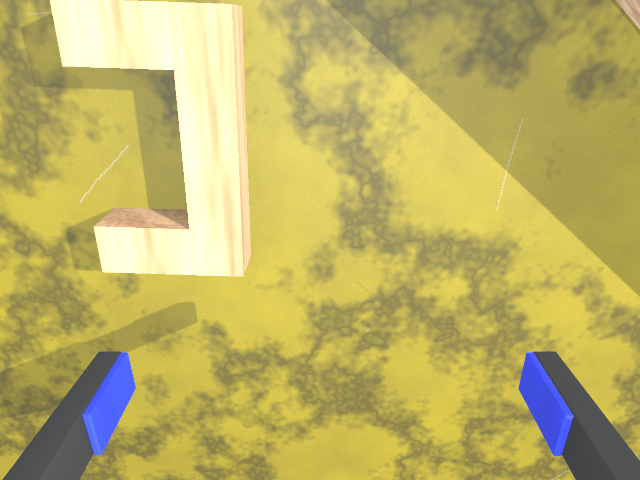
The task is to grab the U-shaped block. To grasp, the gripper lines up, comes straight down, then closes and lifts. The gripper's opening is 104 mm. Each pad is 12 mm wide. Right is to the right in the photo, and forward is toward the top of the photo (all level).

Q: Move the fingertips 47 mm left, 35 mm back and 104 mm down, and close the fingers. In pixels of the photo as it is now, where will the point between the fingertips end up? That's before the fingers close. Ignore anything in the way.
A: (232, 283)

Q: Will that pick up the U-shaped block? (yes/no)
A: no
